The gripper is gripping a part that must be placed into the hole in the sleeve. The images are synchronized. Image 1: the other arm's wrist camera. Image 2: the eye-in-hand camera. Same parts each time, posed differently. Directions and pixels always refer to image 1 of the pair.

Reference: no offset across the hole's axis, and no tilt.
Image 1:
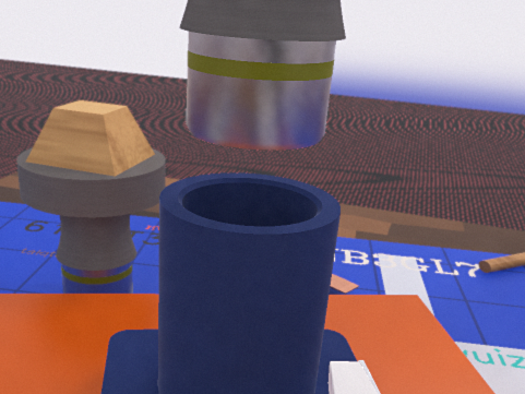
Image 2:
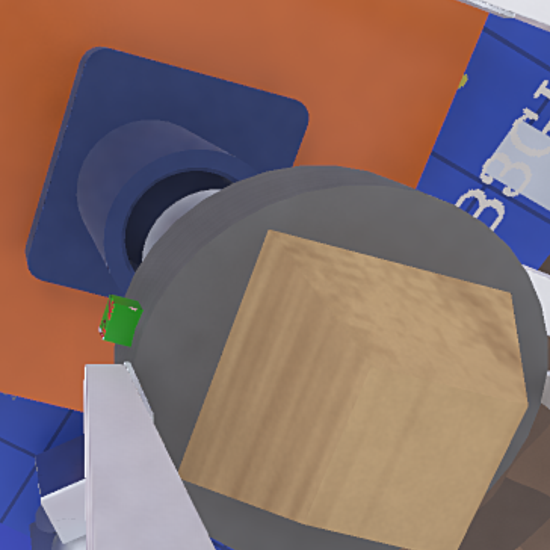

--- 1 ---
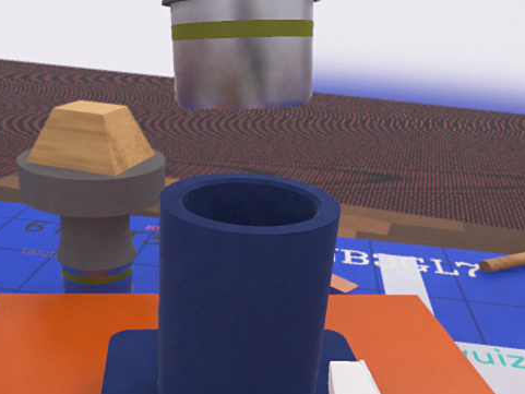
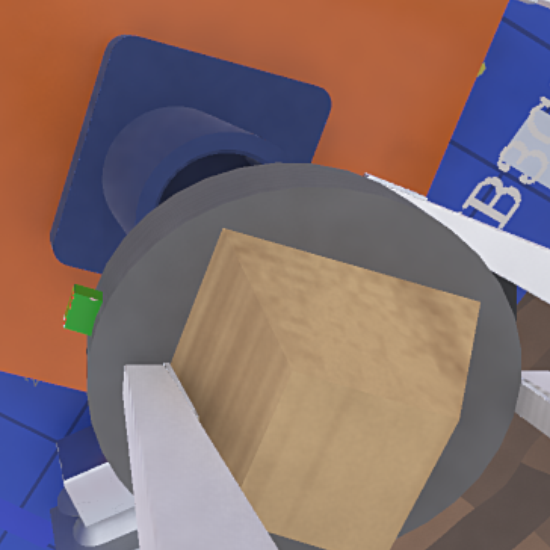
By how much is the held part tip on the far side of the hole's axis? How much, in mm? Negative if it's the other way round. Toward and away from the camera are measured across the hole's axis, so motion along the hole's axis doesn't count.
5
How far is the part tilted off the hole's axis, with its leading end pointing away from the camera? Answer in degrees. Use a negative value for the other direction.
-6
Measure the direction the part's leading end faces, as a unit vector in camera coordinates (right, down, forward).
[0.03, 0.95, 0.33]

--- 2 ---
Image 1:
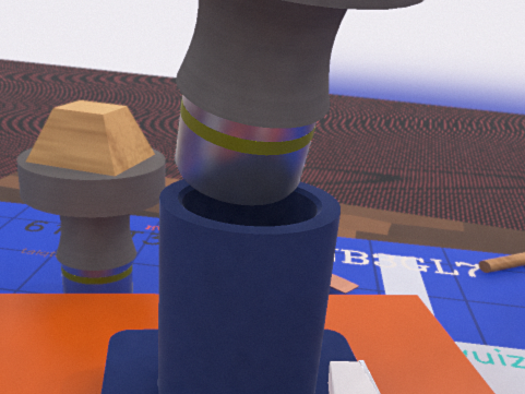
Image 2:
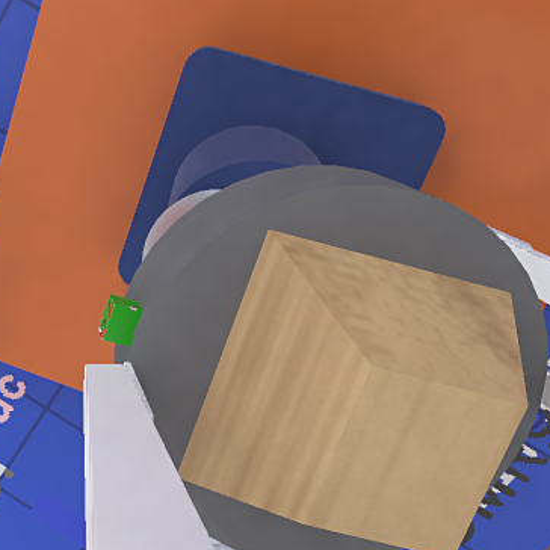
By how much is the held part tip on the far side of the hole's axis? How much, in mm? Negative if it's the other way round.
9
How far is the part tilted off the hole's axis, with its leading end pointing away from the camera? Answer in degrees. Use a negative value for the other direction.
15
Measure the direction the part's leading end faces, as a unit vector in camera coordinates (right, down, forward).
[-0.16, 0.75, 0.64]

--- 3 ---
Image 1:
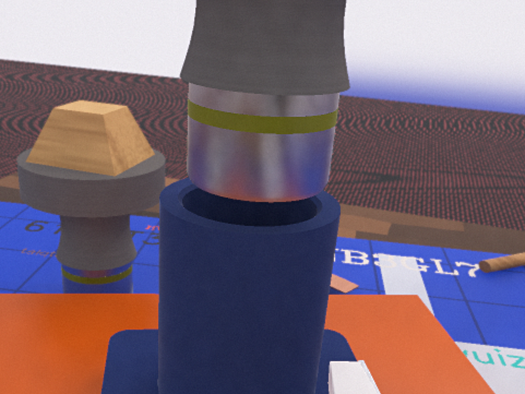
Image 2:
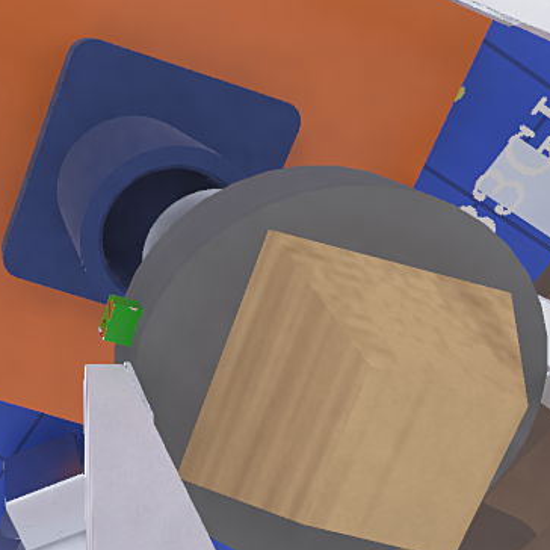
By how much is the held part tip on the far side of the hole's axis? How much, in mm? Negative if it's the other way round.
-7
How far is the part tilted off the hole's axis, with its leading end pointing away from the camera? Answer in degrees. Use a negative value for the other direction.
0
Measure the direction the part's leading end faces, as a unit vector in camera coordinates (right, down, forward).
[-0.06, 0.90, 0.42]
